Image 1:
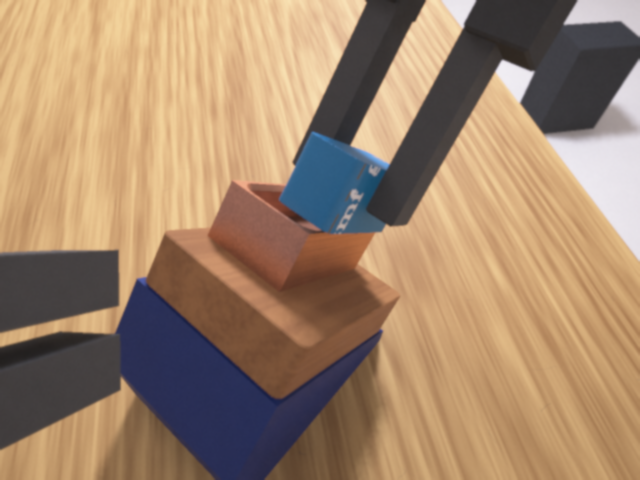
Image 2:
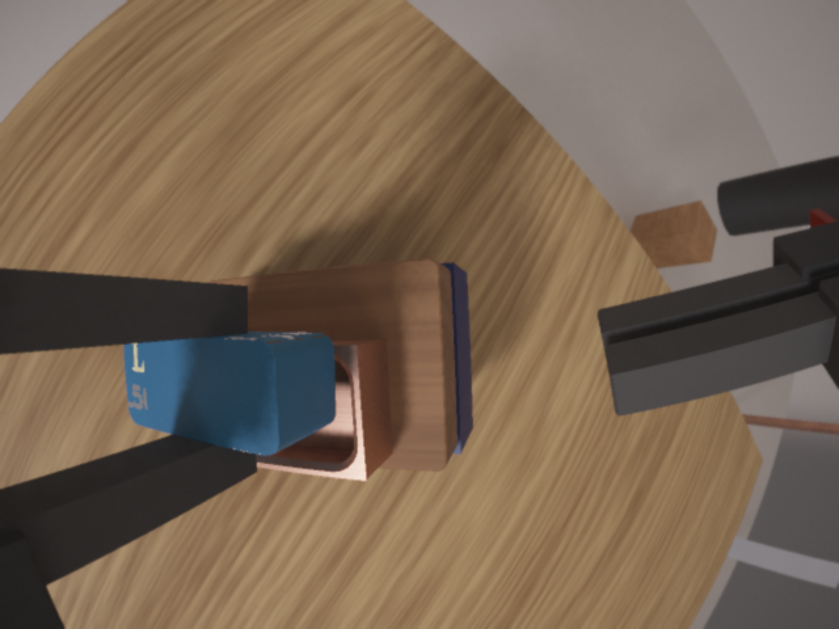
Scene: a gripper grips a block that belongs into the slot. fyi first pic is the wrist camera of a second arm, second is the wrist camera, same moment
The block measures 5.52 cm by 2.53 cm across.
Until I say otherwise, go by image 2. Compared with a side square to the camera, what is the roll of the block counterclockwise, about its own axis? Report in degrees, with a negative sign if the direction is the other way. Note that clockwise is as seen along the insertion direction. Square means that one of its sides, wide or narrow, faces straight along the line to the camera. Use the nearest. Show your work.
Across its leading end, its midline runs from (251, 331) to (255, 416)
Square to the camera, that would run from (244, 332) to (263, 416)
So it's rolled about 13° clockwise
Answer: -13
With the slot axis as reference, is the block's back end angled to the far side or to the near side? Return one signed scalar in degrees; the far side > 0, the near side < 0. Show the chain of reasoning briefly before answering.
If it were straight, the block would be seen about 38° from end-on
It's seen about 40° from end-on
Its back end leans 40 - 38 = 2° to the far side, so its leading end points to the near side
Answer: +2
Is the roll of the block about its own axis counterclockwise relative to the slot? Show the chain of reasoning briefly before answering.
Across its leading end, its midline runs from (251, 331) to (255, 416)
Matched to the slot, that would run from (250, 331) to (257, 416)
So it's rolled about 2° clockwise
Answer: no
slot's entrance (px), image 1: (314, 205)
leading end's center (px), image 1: (335, 217)
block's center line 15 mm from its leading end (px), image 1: (352, 184)
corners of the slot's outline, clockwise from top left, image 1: (244, 185), (320, 189), (370, 222), (306, 228)
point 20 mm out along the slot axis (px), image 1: (336, 162)
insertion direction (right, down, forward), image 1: [-0.45, 0.84, 0.30]
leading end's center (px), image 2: (253, 374)
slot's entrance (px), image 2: (258, 409)
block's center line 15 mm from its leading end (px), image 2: (219, 382)
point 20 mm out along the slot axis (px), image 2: (214, 423)
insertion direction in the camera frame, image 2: [0.24, 0.00, 0.97]
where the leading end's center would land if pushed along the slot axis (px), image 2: (254, 374)
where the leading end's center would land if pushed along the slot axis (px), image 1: (334, 219)
